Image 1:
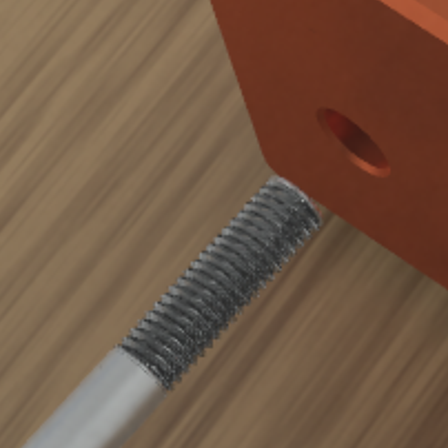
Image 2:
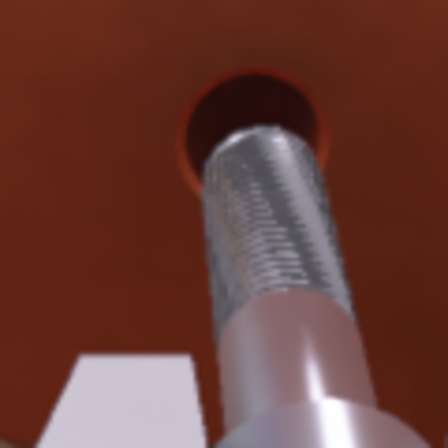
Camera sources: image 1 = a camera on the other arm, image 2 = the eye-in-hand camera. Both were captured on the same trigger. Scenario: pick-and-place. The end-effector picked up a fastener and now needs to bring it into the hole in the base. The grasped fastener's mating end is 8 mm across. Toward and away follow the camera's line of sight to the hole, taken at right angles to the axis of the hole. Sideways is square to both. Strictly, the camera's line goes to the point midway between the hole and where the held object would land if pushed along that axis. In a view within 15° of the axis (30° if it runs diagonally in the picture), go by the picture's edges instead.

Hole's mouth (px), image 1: (353, 142)

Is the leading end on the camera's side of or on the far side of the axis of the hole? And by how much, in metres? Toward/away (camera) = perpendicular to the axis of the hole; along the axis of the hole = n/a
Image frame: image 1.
Camera's side, 0.001 m
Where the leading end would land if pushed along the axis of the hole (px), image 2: (254, 135)
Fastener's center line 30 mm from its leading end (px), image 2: (294, 381)

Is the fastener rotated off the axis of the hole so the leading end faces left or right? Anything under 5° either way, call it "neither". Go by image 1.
neither

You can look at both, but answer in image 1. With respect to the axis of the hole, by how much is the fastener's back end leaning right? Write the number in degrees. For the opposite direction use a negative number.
0
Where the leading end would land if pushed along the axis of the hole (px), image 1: (352, 140)
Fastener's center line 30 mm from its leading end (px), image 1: (118, 396)
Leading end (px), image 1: (298, 199)
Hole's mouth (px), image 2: (252, 142)
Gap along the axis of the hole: 0.010 m
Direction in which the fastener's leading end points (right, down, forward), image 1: [0.59, -0.74, 0.31]
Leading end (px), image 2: (261, 183)
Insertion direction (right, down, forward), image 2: [0.03, -0.52, 0.85]
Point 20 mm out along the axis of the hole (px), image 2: (268, 251)
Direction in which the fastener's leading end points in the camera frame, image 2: [0.02, -0.52, 0.85]

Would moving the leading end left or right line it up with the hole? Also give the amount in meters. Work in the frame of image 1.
0.000 m
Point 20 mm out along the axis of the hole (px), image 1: (236, 268)
